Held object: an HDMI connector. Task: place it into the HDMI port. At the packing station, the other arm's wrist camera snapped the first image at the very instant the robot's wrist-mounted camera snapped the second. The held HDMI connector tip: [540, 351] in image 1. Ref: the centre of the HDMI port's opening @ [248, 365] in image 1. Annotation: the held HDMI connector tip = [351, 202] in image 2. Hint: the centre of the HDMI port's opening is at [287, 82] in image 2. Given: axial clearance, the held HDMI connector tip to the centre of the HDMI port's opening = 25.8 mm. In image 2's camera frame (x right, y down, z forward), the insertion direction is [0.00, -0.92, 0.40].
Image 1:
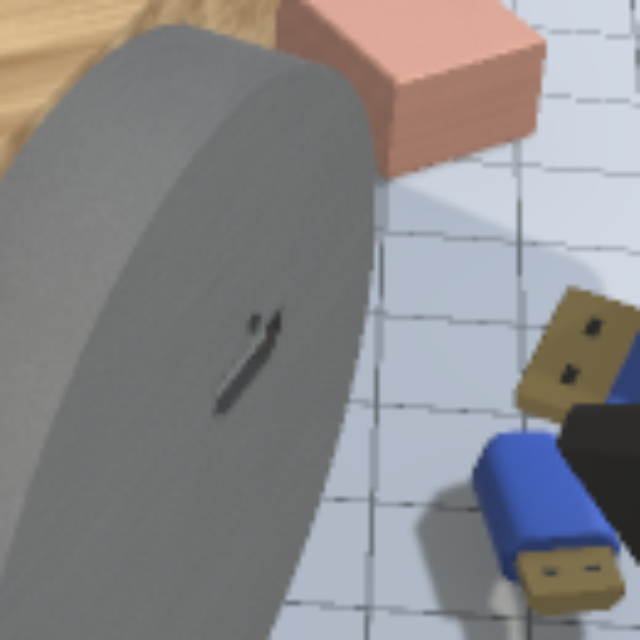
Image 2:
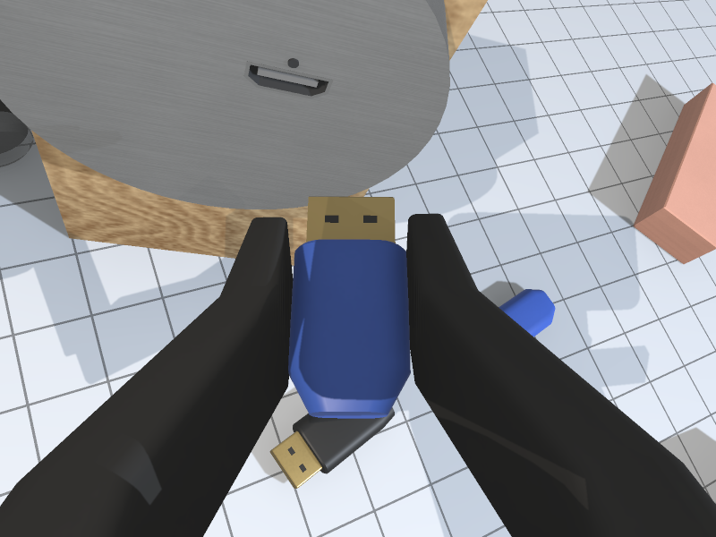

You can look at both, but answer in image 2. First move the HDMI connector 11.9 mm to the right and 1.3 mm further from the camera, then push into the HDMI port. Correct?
No. That move goes the wrong way. Roll the HDMI connector 17.2 degrees clockwise, as seen from its rear end. Move the HDMI connector 11.9 mm to the left and 1.3 mm further from the camera. Then slide it straight in.
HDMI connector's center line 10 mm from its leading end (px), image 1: [636, 383]
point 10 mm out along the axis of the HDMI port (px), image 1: [342, 397]
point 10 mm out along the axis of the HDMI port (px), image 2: [284, 126]
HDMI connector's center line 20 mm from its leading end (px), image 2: [349, 317]
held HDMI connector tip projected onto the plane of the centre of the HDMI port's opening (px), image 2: [352, 81]
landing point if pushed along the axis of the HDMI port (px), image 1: [300, 273]
